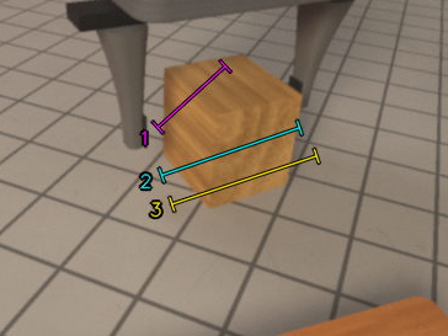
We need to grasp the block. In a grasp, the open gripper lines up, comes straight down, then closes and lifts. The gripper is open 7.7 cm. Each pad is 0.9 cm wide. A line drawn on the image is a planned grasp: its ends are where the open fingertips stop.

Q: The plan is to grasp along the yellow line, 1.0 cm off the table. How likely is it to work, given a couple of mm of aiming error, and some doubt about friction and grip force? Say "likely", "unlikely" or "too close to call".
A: likely
